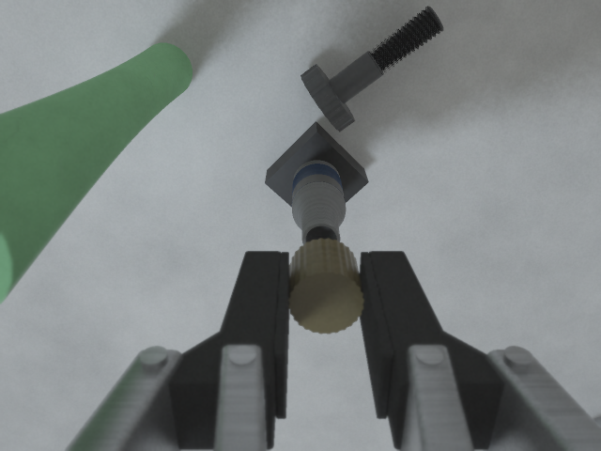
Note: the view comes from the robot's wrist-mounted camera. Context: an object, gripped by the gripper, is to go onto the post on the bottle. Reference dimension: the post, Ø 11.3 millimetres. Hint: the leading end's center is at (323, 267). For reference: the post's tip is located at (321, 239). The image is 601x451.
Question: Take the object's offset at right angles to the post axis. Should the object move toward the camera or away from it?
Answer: away
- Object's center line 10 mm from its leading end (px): (325, 289)
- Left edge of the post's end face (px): (302, 241)
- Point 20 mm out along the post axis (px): (324, 276)
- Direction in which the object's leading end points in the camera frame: [0.00, -0.45, 0.89]
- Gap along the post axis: 16.9 mm
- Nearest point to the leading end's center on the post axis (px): (323, 270)
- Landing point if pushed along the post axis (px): (321, 237)
